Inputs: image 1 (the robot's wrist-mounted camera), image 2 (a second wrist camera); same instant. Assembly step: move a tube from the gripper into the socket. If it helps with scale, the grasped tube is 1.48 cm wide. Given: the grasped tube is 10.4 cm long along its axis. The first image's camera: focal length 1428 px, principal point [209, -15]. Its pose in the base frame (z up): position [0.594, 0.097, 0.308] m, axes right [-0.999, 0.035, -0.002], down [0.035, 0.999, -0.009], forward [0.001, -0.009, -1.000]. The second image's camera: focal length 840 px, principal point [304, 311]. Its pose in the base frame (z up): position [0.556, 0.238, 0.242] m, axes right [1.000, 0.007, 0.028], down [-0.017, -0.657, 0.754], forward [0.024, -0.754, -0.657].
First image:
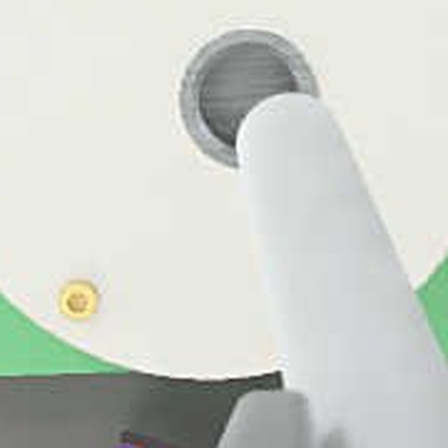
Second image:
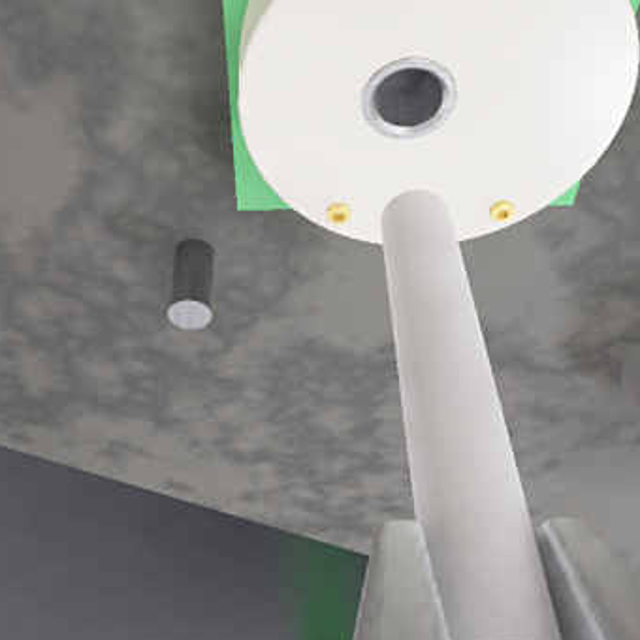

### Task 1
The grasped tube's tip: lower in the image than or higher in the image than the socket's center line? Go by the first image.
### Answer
Lower
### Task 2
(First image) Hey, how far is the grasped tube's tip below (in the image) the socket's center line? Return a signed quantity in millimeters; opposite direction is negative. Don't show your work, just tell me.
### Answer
+2.8
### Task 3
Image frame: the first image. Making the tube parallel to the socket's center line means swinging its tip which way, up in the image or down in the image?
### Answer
Down
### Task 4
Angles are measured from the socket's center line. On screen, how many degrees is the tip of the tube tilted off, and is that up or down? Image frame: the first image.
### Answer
13°, up
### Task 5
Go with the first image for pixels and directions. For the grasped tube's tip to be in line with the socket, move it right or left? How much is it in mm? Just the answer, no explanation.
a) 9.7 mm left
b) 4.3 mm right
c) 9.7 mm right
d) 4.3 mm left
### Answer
d
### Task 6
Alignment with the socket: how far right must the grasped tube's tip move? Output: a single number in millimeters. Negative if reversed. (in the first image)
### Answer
-4.3
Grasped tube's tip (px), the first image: [290, 144]
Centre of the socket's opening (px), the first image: [249, 100]
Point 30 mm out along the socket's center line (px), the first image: [255, 114]
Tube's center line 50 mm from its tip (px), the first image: [340, 300]
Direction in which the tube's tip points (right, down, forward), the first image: [-0.05, -0.21, 0.98]
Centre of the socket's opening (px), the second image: [409, 101]
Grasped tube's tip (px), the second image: [415, 220]
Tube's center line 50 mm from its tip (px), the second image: [444, 373]
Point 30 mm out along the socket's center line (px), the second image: [424, 179]
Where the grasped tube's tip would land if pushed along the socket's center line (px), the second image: [393, 92]
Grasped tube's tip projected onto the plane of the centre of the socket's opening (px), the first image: [275, 116]
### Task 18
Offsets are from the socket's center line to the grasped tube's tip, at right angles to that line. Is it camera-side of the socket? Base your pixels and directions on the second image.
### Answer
Yes.
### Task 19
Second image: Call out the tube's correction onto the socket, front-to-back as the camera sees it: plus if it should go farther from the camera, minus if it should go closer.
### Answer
+3.9 mm
